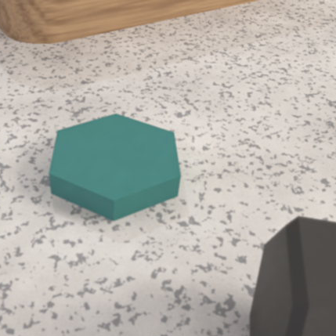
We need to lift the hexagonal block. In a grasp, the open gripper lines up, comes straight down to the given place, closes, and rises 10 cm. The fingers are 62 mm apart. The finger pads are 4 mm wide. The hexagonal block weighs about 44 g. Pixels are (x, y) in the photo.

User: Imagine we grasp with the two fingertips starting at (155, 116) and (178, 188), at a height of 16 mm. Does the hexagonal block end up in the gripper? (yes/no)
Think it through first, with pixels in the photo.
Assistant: Way in: clear.
Between the pads: nothing. They close 3 mm short of it.
Answer: no
